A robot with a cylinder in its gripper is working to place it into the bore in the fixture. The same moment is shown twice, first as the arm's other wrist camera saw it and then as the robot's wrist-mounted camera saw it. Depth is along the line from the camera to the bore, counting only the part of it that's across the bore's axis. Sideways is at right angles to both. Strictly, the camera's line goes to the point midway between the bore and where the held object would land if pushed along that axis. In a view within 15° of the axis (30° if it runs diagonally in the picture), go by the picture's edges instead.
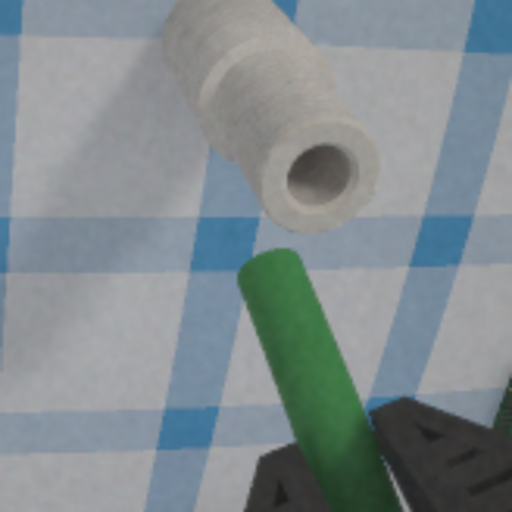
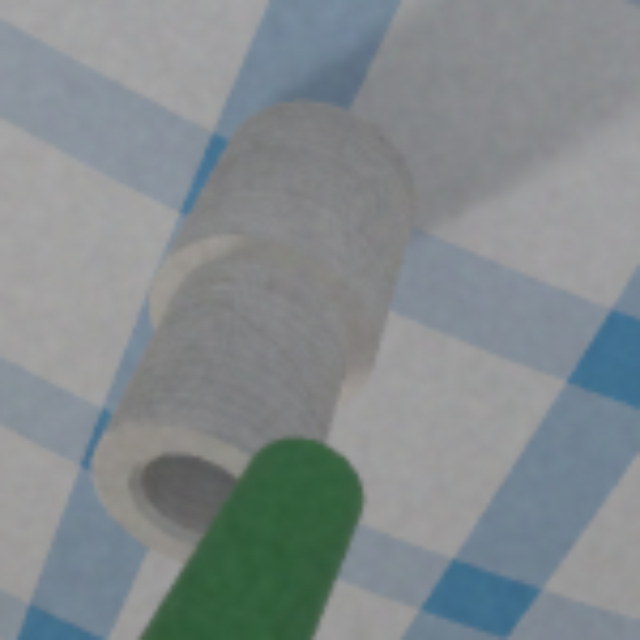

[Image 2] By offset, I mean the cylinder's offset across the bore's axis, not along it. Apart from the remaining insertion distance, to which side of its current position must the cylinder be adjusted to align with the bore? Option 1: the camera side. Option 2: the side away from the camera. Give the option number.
2

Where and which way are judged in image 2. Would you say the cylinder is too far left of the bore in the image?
No

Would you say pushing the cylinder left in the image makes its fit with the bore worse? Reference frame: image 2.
No

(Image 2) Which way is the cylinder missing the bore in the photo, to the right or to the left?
It's missing it to the right.

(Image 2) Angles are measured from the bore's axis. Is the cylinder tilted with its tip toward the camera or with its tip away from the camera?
It's tilted 18.6° with its tip away from the camera.

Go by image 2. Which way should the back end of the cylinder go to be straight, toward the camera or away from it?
Away from the camera, by 18.6°.

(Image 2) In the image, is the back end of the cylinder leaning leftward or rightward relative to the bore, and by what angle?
Leftward, 5.1°
